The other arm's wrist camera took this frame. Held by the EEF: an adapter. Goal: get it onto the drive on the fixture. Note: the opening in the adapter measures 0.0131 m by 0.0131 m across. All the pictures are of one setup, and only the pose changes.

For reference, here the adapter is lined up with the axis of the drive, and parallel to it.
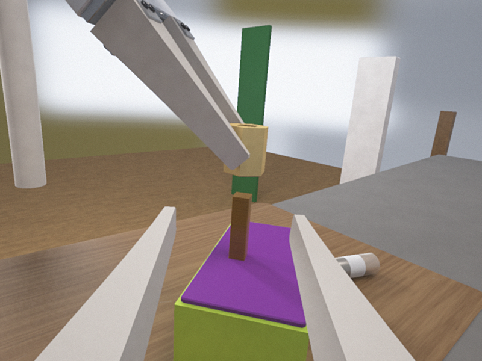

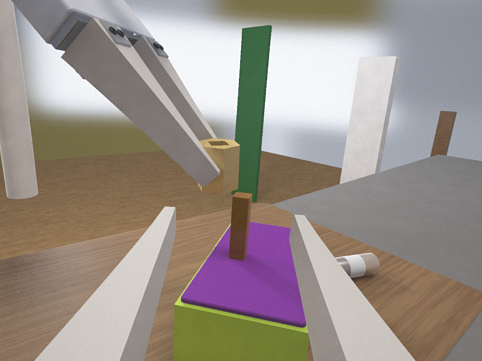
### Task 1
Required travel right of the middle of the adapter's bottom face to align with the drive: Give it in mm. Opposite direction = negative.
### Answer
19.1

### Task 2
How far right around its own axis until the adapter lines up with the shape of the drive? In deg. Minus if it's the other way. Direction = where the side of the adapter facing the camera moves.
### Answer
-31.1

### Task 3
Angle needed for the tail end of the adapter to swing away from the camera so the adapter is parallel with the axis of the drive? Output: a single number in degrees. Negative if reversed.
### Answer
5.6
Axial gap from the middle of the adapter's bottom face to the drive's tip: 4.0 mm

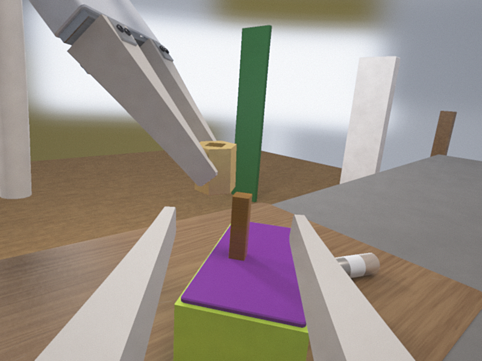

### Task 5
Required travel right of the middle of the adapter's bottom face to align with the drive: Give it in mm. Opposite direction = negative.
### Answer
20.8

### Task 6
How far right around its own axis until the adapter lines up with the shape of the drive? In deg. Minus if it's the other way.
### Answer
0.0

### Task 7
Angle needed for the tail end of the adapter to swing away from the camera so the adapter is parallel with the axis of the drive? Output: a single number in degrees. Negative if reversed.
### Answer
3.5
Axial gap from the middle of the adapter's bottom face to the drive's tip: 2.3 mm

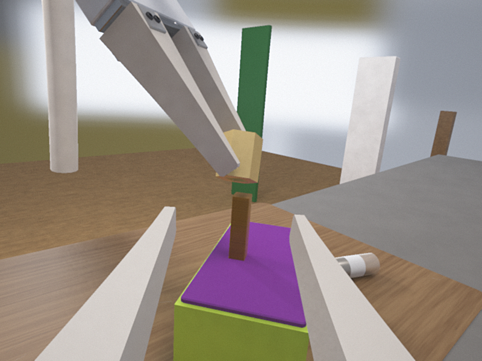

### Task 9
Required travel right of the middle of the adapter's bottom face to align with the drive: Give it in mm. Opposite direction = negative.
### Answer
5.1

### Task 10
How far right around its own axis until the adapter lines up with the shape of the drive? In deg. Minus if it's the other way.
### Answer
14.5

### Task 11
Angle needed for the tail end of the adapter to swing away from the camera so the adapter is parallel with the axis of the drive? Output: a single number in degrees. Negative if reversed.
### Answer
-23.3
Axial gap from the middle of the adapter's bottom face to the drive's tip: 11.3 mm

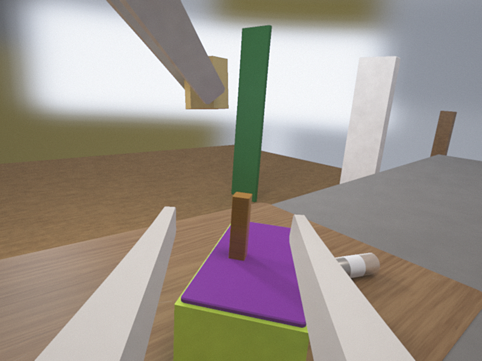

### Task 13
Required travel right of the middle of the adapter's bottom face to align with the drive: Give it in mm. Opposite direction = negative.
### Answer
29.5

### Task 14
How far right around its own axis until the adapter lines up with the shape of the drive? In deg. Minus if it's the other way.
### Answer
-35.9

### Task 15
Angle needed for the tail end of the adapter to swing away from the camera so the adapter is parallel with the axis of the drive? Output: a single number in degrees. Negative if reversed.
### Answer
-3.5
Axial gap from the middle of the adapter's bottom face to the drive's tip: 60.7 mm

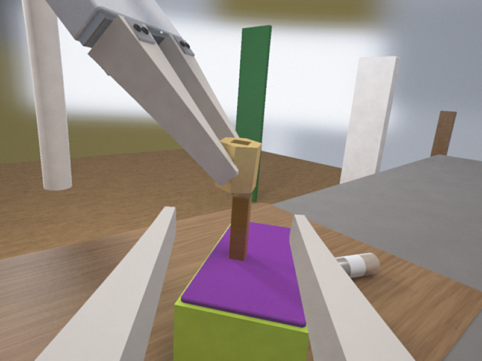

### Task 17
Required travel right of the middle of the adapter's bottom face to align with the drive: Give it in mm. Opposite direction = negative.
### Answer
5.6

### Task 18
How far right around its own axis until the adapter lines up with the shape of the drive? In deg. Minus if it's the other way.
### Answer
0.1

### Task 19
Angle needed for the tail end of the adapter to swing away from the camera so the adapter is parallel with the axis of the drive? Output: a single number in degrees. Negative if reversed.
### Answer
4.4
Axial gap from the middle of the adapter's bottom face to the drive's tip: 6.2 mm

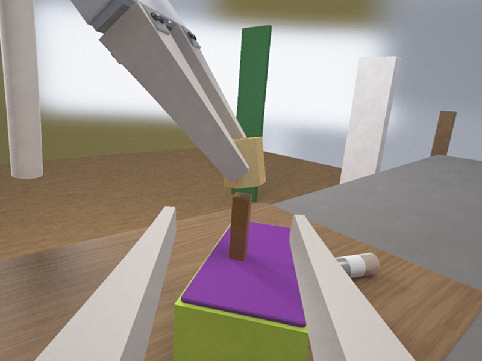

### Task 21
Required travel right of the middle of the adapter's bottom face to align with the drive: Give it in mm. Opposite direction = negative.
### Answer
-1.5

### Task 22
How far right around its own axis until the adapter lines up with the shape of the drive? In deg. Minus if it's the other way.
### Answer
6.8

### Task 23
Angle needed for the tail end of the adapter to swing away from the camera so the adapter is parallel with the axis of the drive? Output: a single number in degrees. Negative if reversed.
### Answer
-5.4
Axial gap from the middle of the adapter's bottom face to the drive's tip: 8.3 mm

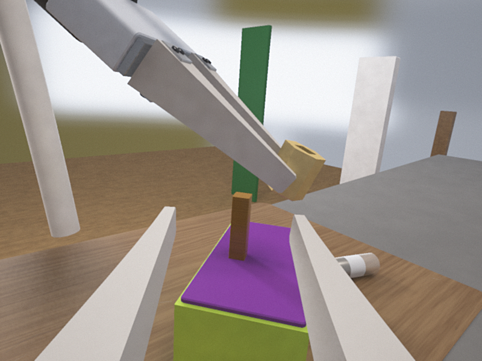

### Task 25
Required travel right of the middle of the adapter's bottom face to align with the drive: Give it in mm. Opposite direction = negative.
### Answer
-29.4

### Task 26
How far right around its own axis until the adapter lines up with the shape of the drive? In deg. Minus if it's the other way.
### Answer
26.9

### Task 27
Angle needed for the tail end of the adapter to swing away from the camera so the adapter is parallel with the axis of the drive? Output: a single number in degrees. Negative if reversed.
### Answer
4.0
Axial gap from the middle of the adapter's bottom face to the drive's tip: 7.2 mm
